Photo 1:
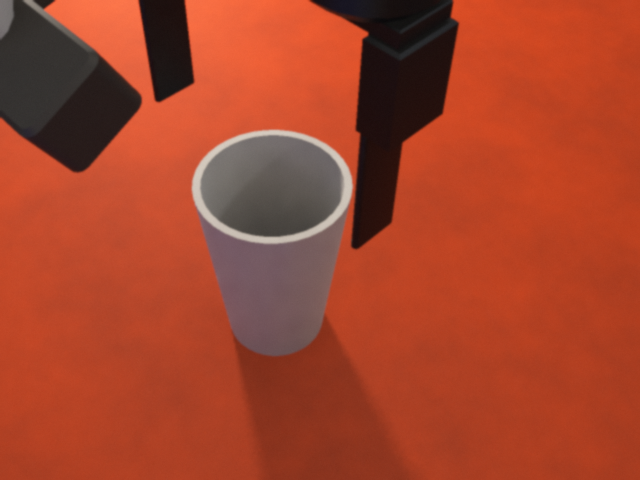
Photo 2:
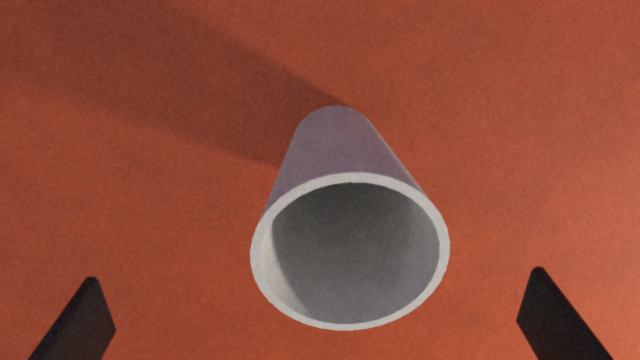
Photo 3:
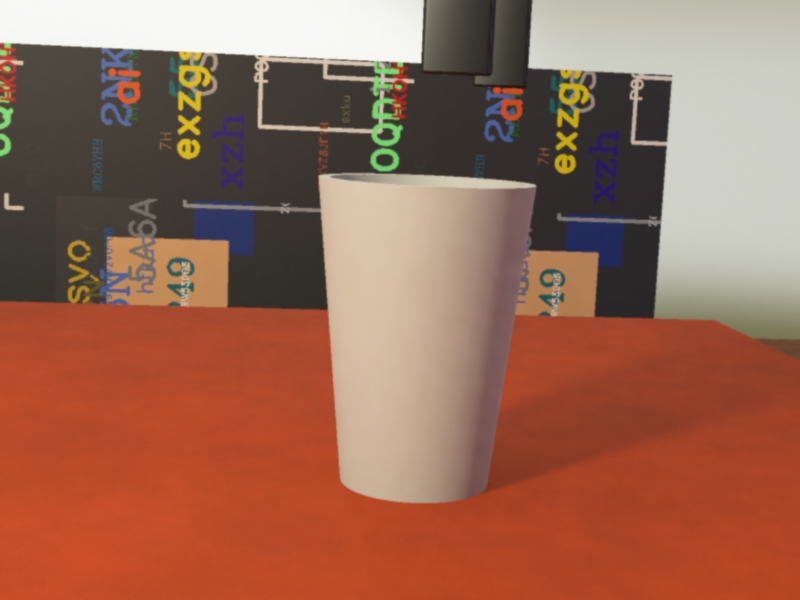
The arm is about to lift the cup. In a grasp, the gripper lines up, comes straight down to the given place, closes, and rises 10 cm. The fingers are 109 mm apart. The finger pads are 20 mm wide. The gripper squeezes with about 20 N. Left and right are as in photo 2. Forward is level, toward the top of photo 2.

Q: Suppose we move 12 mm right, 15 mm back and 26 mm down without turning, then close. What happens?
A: The fingers miss it, and close on air.
